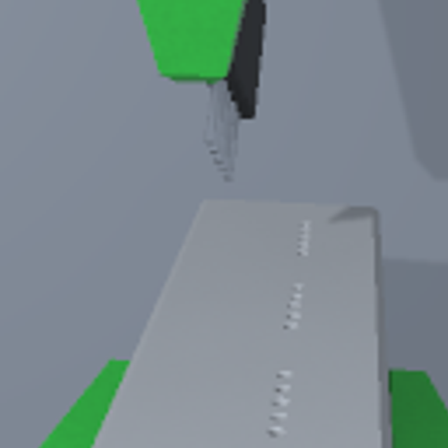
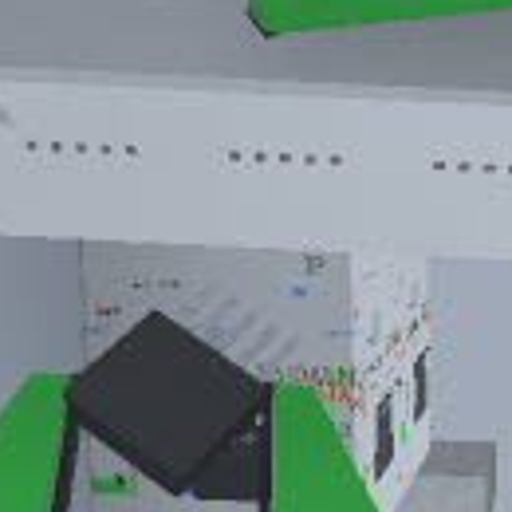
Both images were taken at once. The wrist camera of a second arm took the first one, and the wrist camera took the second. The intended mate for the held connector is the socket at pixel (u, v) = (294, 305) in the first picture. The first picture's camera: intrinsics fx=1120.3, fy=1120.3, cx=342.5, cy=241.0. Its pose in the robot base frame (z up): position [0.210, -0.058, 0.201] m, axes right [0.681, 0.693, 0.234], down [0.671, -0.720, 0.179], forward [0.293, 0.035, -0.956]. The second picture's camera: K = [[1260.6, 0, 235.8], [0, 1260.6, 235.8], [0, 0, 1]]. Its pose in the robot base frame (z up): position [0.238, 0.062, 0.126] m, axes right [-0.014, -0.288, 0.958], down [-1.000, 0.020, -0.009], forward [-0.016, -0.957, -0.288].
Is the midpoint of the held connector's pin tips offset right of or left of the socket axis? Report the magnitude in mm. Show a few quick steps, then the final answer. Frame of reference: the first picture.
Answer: Tip at x=219, y=161, socket at x=294, y=305
Gap along the axis ≈ 14.0 mm
Pushed straight in, it lands at x=217, y=294
Its miss has a component of 77.2 px left
Scale that way ≈ 9.91 px/mm
Offset = 77.2 / 9.91 = 7.8 mm
Final answer: 7.8 mm left
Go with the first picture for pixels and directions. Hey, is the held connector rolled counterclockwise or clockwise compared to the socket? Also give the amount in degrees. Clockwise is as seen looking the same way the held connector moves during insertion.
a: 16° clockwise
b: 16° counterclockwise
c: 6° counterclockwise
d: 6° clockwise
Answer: d
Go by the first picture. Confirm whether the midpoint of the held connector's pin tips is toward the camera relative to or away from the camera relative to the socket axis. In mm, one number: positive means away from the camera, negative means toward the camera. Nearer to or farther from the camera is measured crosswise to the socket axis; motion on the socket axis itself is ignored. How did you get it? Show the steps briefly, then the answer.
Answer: The first picture: tip at x=219, y=161, socket at x=294, y=305
The second picture: tip at x=255, y=313, socket at x=284, y=158
Let g be the gap along the axis, d the offset away from the first picture's camera, and s the offset to the right in the first picture
s ≈ -7.8 mm
In the first picture it looks 13.8 mm out along the axis: 0.92 g + 0.39 d + 0.01 s = 13.8
In the second picture it looks -2.5 mm across the axis (right is positive): -1.0 d - 0.04 s = -2.5
Solving: g = 13.9 mm, d = 2.8 mm
Final answer: 2.8
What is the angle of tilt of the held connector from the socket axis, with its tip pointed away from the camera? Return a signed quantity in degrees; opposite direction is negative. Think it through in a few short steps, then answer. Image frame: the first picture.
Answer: If it were straight, the held connector would be seen about 75° from end-on
It's seen about 109° from end-on
Its rear end leans 109 - 75 = 34° away from the camera, so its tip points toward the camera
Final answer: -34
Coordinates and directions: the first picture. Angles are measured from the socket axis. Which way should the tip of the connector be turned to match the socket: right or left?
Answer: Right
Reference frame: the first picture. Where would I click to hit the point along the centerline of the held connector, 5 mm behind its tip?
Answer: x=224, y=114
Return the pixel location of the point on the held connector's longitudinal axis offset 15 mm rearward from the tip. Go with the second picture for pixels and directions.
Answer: x=157, y=406
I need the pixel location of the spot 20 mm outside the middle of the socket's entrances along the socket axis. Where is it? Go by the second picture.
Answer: x=281, y=306
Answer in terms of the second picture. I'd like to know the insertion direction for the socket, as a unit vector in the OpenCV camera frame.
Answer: [0.04, -0.71, 0.70]
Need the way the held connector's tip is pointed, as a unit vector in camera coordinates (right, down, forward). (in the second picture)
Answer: [0.60, -0.53, 0.60]
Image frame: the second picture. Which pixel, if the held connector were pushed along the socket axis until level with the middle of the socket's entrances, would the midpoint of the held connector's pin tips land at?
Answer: x=259, y=214
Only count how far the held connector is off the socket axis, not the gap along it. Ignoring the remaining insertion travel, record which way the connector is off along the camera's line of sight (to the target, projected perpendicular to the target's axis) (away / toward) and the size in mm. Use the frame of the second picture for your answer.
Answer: Away, 7.9 mm
